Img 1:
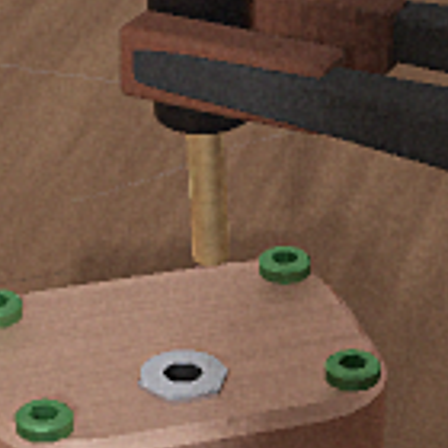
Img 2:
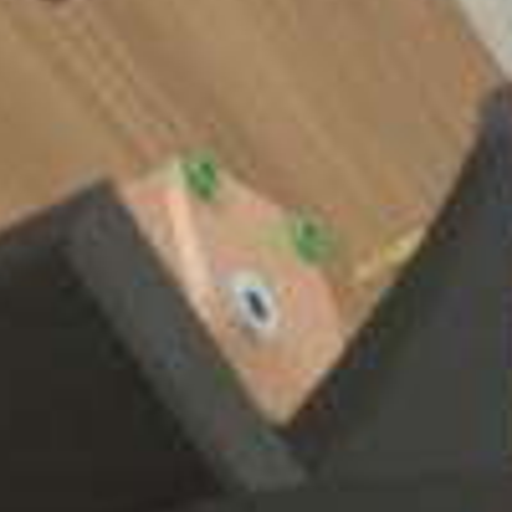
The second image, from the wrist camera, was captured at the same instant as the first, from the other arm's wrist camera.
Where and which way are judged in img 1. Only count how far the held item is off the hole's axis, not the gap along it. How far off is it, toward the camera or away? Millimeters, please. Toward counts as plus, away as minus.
-1.5 mm
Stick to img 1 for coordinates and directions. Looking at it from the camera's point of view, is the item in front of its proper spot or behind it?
behind
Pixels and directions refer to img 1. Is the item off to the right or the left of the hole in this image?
The right
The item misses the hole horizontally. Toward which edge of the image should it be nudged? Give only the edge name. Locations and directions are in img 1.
left
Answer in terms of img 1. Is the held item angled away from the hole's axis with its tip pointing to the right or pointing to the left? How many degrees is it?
right, 1 degree
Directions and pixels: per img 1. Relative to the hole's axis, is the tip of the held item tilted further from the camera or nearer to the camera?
further
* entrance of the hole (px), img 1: (183, 372)
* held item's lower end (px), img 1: (211, 260)
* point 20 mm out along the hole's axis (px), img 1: (178, 211)
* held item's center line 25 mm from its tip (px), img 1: (200, 47)
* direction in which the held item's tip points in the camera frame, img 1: [0.00, 0.74, 0.67]
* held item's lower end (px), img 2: (358, 286)
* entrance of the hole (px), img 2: (256, 305)
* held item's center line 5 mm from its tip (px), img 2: (393, 266)
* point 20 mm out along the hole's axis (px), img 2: (396, 232)
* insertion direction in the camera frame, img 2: [-0.86, 0.45, 0.26]
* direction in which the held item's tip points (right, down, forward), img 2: [-0.83, 0.49, 0.28]
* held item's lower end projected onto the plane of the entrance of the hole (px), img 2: (266, 333)
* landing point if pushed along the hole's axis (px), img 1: (213, 365)
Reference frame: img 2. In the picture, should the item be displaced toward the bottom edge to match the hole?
No
